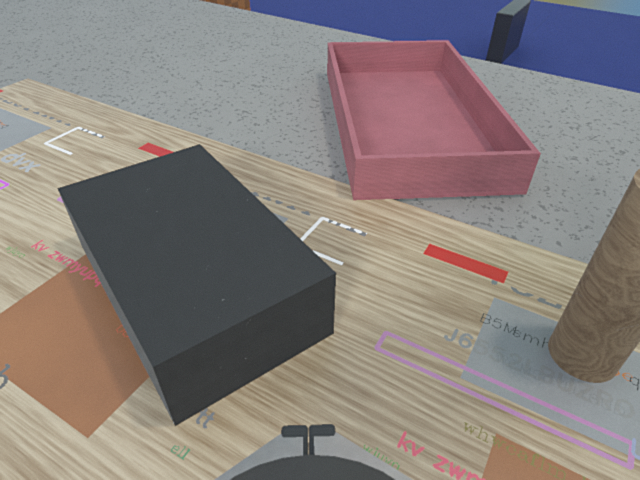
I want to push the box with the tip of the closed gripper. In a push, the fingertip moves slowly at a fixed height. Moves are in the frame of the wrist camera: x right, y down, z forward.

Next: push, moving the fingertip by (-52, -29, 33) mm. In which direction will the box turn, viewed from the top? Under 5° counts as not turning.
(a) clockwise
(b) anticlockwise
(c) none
a

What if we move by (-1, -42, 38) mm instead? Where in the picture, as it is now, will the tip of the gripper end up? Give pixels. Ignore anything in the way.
(309, 299)

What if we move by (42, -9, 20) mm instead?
(420, 392)

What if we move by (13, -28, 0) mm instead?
(347, 355)

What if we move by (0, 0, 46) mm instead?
(311, 393)

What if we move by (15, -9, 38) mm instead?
(346, 378)
